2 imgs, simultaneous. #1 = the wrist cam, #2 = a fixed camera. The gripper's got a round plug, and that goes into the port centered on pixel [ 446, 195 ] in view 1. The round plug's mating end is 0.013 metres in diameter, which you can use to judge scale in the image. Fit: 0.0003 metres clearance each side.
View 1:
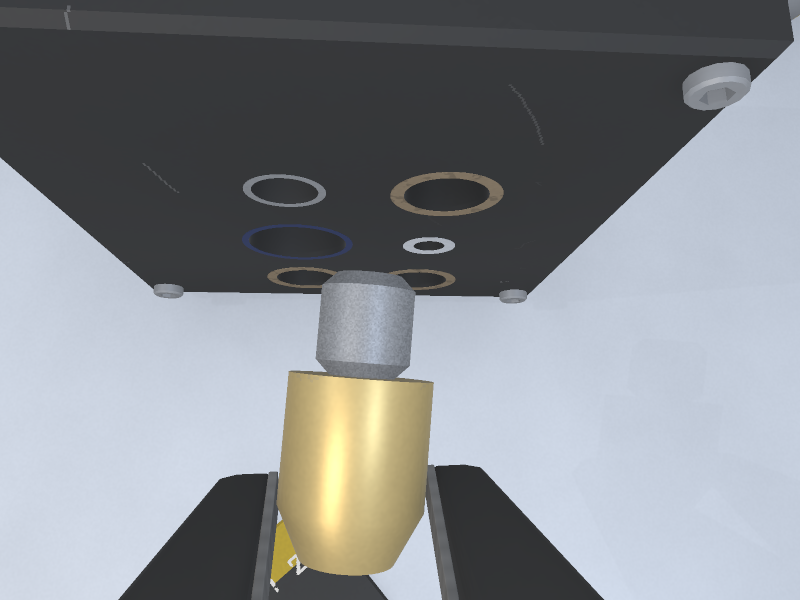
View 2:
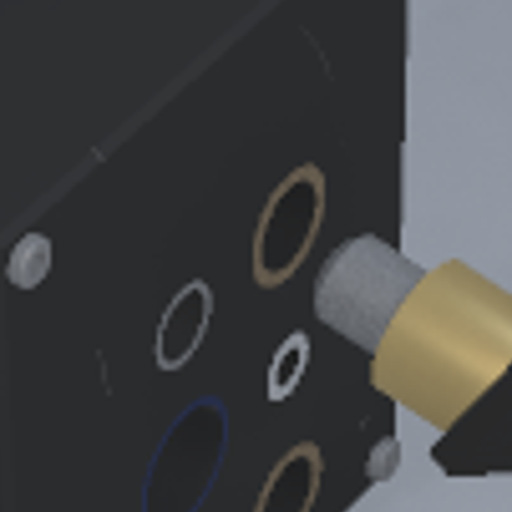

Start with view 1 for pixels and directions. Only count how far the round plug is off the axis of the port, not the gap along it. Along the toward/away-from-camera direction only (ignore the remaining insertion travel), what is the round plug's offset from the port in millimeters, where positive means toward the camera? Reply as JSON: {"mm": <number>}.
{"mm": 9}
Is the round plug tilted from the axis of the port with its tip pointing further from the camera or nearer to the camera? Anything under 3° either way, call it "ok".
nearer
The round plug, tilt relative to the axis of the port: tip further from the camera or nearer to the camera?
nearer
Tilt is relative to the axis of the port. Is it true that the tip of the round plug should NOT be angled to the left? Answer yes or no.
no
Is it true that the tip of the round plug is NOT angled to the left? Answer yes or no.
yes
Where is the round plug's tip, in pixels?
(370,275)
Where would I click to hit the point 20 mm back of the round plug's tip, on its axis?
(357,420)
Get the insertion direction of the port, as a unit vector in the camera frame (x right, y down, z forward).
[0.00, -0.97, 0.23]
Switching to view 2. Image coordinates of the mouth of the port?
(288,226)
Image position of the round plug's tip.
(335,270)
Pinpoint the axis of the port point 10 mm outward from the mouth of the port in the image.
(350,252)
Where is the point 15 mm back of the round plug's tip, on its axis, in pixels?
(424,328)
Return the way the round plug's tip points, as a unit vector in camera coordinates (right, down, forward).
[-0.78, -0.55, 0.31]
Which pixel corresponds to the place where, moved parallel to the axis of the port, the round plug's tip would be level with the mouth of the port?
(238,228)
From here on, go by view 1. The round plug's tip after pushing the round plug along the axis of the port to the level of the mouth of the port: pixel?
(371,172)
